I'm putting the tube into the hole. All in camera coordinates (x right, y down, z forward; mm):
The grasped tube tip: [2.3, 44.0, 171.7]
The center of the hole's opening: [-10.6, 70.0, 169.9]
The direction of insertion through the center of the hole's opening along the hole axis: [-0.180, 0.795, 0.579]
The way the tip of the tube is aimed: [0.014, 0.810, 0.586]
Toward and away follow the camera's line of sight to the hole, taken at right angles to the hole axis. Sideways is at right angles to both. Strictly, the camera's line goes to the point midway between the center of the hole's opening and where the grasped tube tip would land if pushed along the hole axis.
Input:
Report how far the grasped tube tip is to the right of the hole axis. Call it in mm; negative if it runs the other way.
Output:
5.3

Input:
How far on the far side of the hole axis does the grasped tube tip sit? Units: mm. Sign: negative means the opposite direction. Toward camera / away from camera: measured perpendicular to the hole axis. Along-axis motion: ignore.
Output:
18.3

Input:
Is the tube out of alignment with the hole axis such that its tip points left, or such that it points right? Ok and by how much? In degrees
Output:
Right, 11.0°
